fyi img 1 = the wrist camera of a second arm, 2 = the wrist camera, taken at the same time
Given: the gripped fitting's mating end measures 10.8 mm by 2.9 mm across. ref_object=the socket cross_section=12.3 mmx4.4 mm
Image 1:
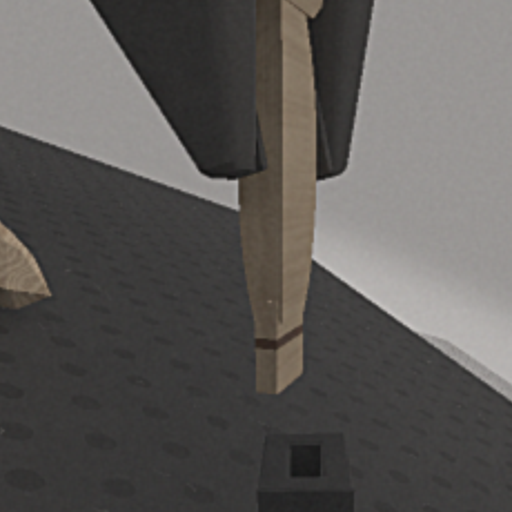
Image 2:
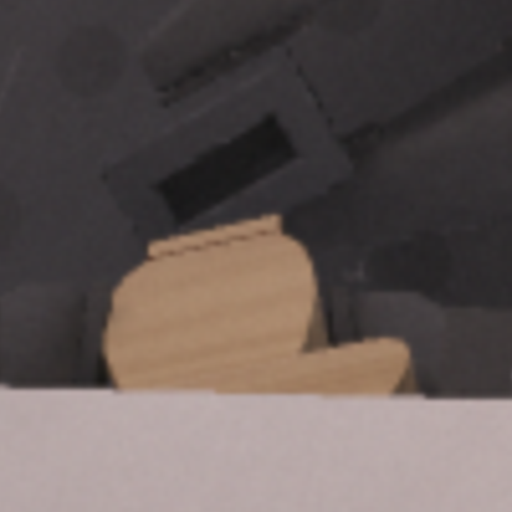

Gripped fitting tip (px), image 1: [280, 382]
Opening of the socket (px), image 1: [305, 457]
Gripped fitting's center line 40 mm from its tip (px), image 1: [279, 64]
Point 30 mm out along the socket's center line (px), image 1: [301, 235]
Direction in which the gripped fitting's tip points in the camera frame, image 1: [-0.01, 0.95, 0.30]
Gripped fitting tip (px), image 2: [217, 245]
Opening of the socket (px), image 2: [227, 171]
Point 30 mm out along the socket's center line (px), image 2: [228, 249]
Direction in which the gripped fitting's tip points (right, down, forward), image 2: [0.01, 0.02, 1.00]
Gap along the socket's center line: 10.0 mm
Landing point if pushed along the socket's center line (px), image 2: [218, 219]
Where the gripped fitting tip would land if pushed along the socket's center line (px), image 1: [282, 450]
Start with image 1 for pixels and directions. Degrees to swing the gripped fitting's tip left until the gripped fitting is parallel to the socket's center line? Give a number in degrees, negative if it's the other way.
-1.3
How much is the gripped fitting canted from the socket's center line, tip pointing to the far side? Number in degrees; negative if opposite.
1.1
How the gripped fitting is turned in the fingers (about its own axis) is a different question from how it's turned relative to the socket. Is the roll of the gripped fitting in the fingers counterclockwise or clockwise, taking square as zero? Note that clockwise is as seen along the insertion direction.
Counterclockwise
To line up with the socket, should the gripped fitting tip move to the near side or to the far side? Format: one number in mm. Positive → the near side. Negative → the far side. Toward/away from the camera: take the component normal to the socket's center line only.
2.9
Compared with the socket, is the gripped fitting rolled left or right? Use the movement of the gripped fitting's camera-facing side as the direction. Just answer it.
Left
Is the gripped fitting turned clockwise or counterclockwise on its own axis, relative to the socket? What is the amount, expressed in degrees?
Clockwise, 17.9°
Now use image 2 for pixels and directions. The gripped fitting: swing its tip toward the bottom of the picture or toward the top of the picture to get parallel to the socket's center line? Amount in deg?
Up, 1.7°
